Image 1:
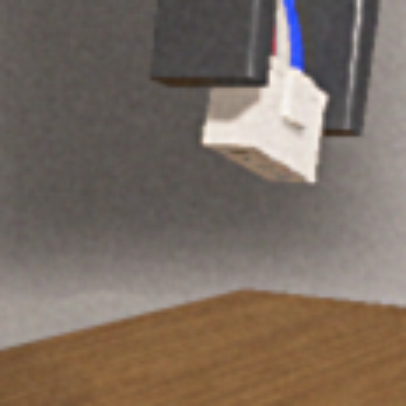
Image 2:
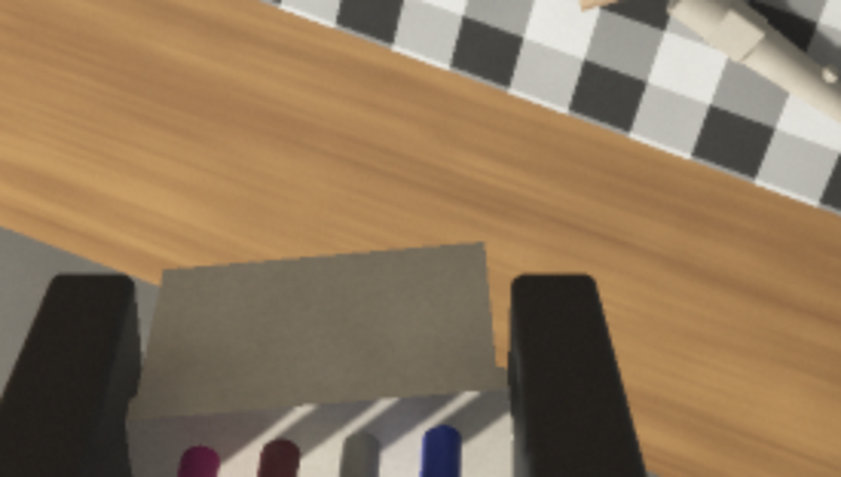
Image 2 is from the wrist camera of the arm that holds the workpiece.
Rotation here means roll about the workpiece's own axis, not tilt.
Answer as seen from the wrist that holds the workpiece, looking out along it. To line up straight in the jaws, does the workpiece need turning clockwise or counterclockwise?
clockwise
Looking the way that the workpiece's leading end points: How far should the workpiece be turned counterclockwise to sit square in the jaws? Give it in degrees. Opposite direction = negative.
-5.5
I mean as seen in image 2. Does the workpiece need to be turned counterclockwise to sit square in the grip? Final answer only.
no
